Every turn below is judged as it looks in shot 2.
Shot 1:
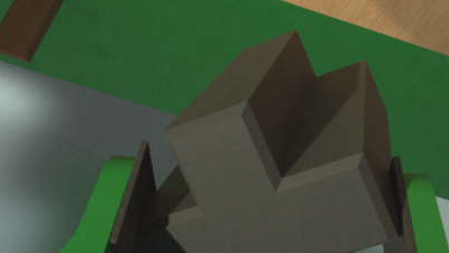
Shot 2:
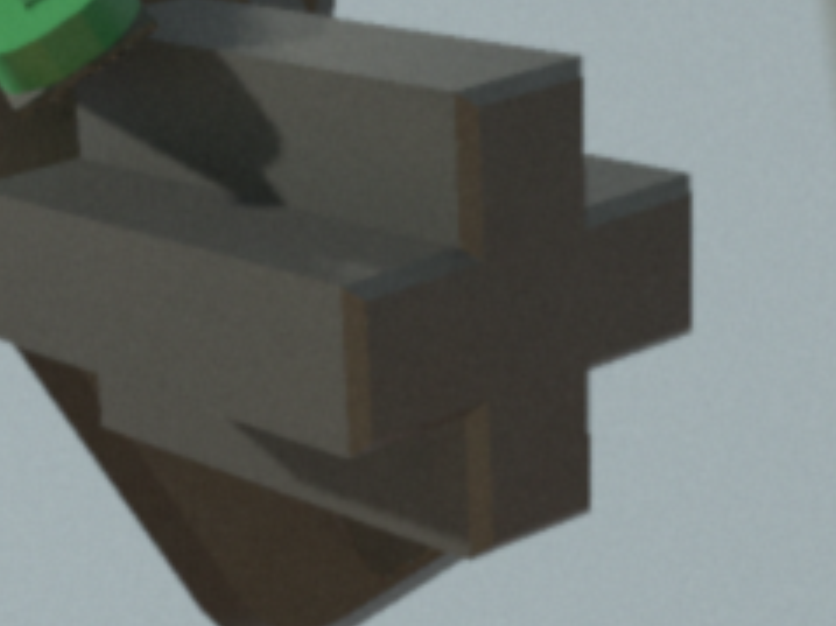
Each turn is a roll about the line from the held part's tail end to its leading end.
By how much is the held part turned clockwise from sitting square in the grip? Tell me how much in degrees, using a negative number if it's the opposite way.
27
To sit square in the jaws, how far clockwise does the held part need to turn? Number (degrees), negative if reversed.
-27
